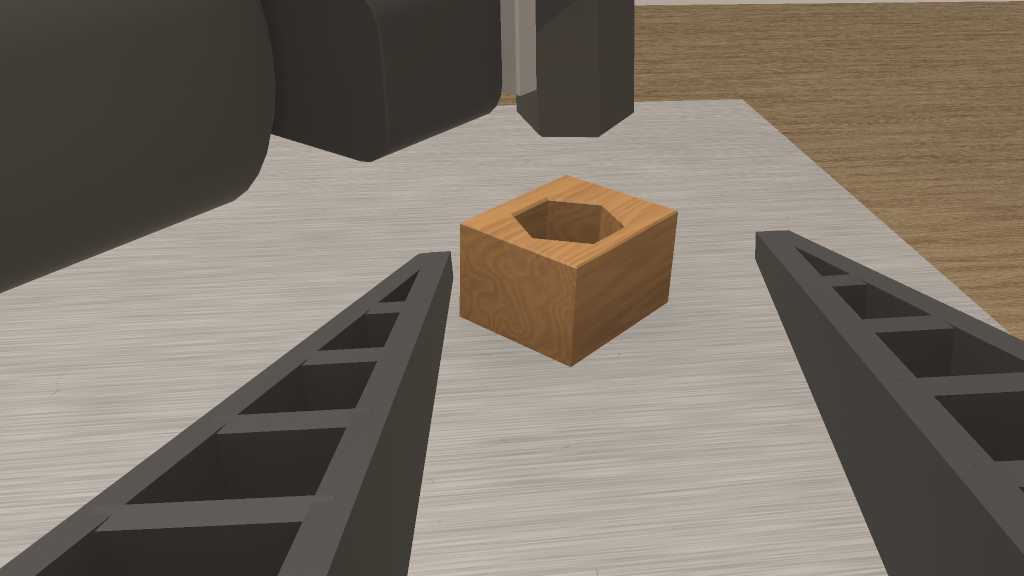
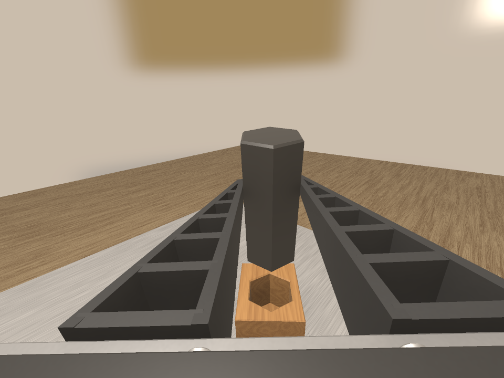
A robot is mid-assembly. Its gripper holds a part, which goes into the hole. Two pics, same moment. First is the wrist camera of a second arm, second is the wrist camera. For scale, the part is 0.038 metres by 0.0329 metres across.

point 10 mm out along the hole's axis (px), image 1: (570,192)
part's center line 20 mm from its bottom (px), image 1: (573,56)
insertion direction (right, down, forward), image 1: [-0.03, 0.88, 0.47]
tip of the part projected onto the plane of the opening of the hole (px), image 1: (569,219)
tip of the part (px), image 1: (574,115)
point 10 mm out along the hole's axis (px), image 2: (270,280)
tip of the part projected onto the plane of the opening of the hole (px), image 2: (270,289)
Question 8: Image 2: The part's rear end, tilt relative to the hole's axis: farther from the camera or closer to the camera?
closer
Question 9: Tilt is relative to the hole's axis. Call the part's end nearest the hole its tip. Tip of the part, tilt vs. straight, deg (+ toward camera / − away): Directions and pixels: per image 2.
-9°
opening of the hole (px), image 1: (569,219)
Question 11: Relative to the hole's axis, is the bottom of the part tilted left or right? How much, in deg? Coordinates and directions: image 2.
1° left
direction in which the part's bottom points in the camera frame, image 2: [0.04, 0.87, 0.50]
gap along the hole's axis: 36.9 mm
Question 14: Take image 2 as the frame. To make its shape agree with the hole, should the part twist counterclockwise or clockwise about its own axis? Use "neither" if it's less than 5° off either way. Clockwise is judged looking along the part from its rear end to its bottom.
neither
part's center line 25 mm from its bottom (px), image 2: (270,226)
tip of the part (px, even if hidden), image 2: (269,252)
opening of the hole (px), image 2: (270,289)
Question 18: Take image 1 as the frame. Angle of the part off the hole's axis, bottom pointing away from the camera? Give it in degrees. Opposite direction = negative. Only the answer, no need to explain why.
7
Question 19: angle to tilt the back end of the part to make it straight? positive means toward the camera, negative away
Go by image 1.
-7°
